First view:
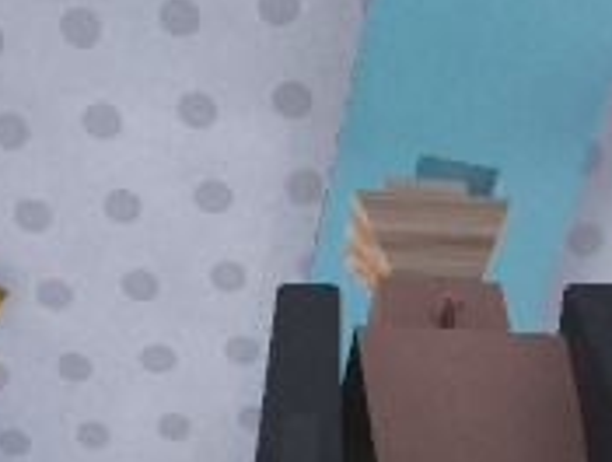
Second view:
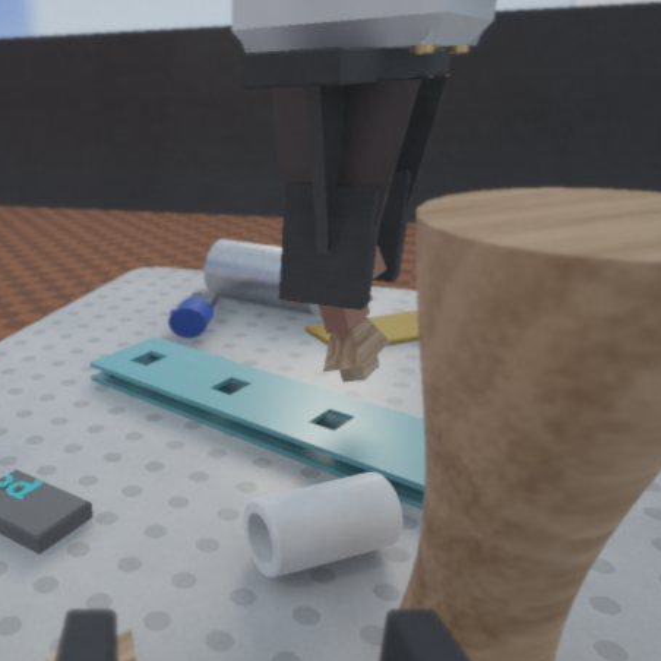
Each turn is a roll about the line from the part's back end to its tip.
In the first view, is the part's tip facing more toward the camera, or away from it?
away
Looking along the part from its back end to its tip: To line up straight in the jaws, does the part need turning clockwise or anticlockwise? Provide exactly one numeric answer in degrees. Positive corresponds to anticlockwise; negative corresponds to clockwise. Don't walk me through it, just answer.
7
